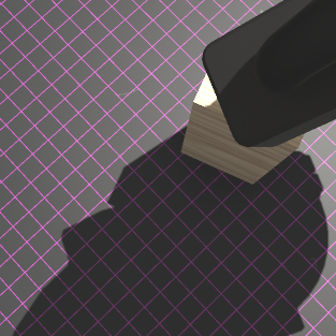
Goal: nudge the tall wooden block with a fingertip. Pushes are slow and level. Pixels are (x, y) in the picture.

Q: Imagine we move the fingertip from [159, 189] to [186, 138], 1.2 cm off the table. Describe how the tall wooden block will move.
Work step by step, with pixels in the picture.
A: In the picture, it goes mostly up.
The center of mass is at [237, 130]. Projected to the push's height, it's at [226, 147].
The push's line passes left of the center of mass.
Pushing up, left of the center of mass, turns it clockwise.
Answer: It slides, and turns clockwise by about 25° (seen from above).
